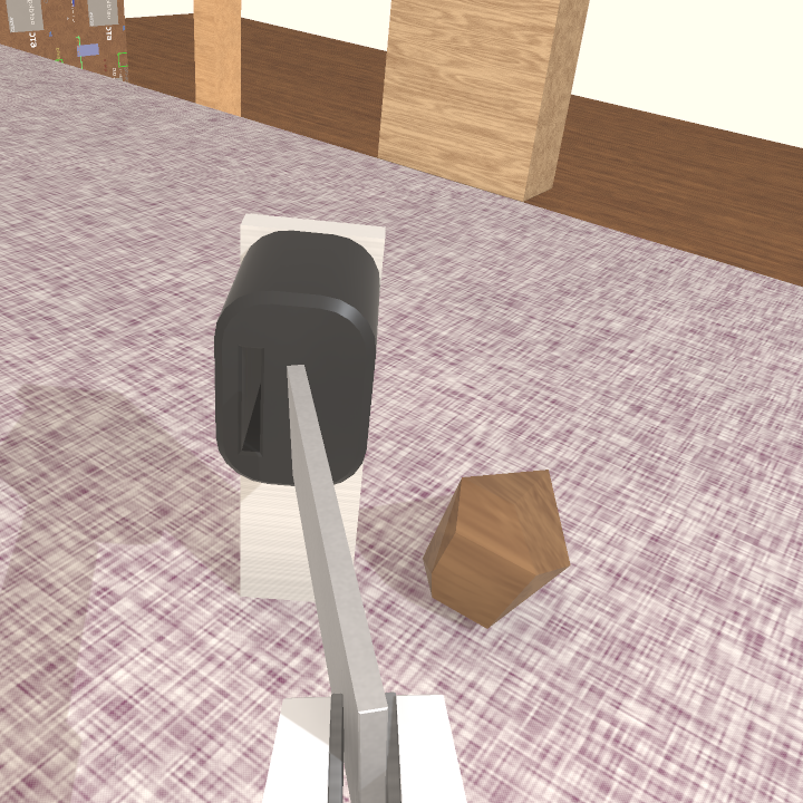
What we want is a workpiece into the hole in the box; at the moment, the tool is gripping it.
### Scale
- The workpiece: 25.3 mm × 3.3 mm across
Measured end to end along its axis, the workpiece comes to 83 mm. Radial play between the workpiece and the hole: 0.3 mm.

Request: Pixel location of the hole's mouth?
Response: (250, 403)
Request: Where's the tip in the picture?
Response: (298, 420)
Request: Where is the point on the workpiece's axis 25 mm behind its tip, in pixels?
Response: (313, 494)
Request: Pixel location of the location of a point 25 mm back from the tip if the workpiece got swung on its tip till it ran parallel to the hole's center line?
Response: (282, 499)
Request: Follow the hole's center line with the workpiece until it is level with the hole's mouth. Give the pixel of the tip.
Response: (303, 394)
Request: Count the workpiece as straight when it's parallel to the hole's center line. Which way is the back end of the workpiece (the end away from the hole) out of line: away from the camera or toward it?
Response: Toward it
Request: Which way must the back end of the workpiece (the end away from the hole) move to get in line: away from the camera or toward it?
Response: Away from the camera
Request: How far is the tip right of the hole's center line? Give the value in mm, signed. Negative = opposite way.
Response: 10
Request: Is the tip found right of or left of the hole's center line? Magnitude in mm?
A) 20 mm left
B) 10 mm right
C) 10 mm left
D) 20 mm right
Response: B
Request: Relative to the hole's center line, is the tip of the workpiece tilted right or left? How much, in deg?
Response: left, 11°
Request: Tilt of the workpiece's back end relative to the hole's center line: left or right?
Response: right
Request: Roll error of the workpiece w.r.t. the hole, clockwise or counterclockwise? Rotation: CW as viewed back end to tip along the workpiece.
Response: counterclockwise
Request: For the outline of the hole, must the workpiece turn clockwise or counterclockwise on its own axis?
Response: clockwise
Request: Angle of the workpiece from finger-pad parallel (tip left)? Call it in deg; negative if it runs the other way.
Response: 9
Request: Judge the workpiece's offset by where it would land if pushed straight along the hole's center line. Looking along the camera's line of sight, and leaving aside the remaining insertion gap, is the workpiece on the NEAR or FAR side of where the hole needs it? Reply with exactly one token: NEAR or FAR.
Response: NEAR
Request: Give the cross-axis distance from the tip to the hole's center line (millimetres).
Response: 11 mm
